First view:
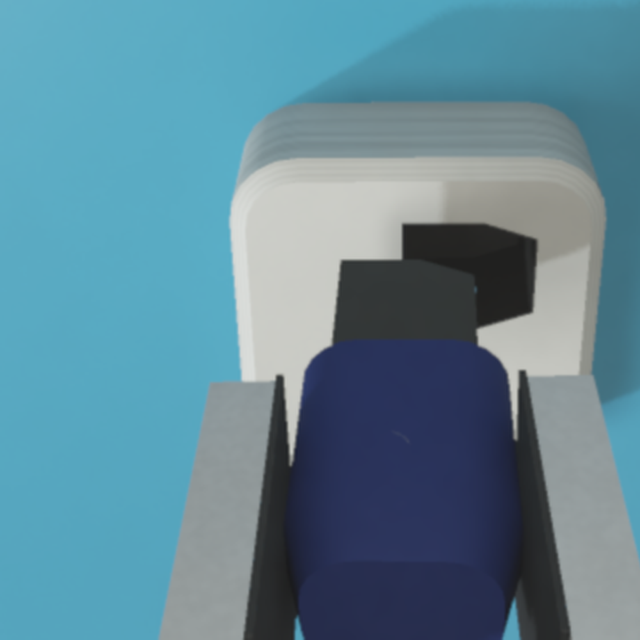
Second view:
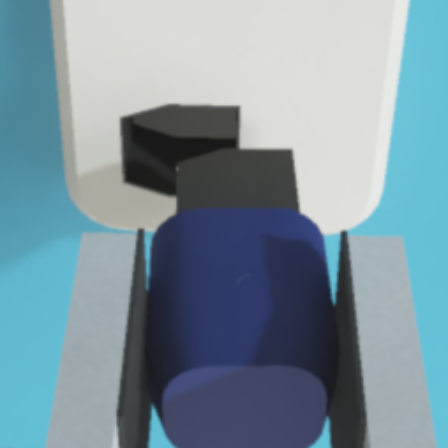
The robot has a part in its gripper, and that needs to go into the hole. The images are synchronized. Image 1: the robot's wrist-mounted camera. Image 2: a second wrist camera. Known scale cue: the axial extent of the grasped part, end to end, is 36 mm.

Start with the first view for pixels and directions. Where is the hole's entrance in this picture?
(468, 276)

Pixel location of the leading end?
(408, 308)

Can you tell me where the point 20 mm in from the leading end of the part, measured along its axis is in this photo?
(405, 457)

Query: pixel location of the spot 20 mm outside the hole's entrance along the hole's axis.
(483, 406)

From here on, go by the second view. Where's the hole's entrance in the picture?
(180, 152)

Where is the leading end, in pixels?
(234, 192)

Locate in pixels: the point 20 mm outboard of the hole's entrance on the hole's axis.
(172, 259)

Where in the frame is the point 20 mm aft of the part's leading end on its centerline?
(239, 304)

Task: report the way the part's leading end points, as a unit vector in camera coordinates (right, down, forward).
[-0.03, -0.64, 0.76]

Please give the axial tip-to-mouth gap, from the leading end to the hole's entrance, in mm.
6.6

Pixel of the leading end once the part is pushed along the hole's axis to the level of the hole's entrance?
(234, 159)

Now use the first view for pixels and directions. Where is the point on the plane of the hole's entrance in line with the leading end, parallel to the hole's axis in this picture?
(406, 270)

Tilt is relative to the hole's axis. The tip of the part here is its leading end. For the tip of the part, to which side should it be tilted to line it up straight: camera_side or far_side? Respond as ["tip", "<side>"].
["tip", "far_side"]

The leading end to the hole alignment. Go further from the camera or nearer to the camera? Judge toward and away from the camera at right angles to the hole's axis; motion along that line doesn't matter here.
Further

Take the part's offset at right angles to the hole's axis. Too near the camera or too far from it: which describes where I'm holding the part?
Too near the camera.

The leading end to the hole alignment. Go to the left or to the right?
Right

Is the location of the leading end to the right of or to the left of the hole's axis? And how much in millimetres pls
6.4 mm left

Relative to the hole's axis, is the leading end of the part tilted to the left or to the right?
Right
